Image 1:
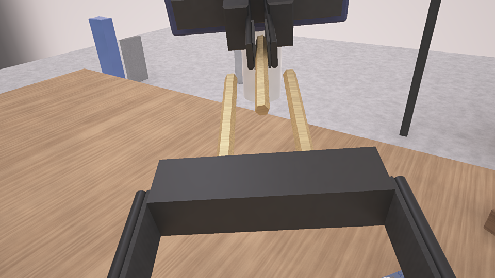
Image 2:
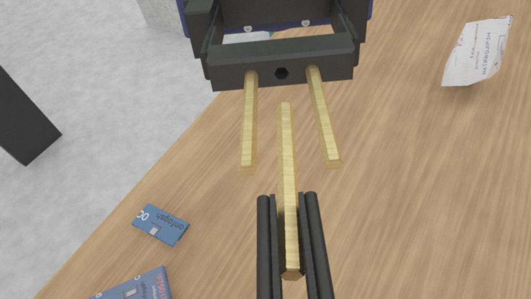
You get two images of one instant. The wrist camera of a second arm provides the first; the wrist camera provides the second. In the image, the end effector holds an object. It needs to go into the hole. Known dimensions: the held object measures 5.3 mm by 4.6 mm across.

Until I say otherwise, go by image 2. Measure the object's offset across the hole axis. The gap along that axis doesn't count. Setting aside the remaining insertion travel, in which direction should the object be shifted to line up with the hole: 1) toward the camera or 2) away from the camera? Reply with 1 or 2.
2
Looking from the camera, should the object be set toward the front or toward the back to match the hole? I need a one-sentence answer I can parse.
It should be set toward the back.
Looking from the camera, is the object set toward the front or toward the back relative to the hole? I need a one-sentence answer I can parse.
It is set toward the front.
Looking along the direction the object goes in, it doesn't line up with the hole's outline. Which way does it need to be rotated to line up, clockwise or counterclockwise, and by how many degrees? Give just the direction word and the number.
counterclockwise 9
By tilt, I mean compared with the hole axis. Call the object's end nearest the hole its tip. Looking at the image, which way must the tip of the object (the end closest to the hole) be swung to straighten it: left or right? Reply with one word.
left
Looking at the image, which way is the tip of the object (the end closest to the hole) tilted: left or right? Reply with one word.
right
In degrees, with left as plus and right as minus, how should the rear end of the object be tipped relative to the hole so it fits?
-2°
